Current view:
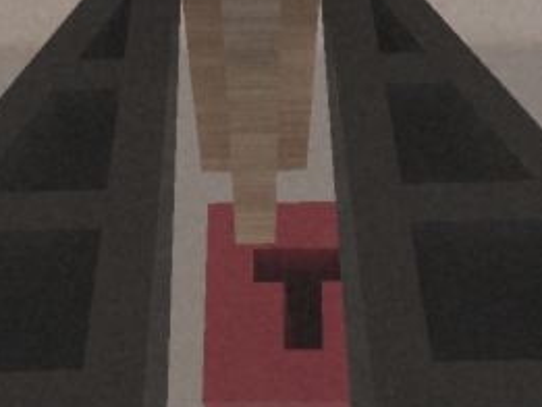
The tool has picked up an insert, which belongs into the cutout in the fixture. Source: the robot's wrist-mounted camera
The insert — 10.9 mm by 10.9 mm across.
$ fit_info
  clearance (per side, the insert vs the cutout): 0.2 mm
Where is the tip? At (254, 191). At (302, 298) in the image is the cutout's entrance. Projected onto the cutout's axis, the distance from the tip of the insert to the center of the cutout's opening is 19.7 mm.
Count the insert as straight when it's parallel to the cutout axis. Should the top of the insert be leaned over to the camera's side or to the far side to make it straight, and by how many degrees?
To the far side, 3.6 degrees.
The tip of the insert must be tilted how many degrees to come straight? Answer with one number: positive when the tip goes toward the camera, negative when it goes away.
+3.6°
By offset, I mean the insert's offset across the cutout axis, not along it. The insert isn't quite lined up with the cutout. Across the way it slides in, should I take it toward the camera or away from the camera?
toward
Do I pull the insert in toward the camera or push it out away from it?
Pull it in toward the camera, 5.9 mm.
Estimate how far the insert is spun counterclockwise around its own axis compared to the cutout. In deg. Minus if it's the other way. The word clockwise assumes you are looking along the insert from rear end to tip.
1.7
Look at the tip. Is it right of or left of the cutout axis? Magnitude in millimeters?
Left, 3.2 mm
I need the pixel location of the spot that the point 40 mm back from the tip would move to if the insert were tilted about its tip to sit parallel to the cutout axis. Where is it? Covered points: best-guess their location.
(221, 21)
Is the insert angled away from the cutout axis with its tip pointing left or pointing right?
Left
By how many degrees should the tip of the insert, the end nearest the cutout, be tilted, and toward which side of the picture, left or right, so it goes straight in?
3.0° to the right
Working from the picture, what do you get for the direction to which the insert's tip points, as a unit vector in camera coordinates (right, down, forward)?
[0.00, 0.52, 0.86]
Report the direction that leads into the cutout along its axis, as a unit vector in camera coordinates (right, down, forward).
[0.07, 0.56, 0.83]
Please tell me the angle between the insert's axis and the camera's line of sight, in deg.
16.6°
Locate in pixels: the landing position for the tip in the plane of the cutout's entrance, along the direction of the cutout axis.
(266, 251)
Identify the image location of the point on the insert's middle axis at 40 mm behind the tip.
(251, 45)
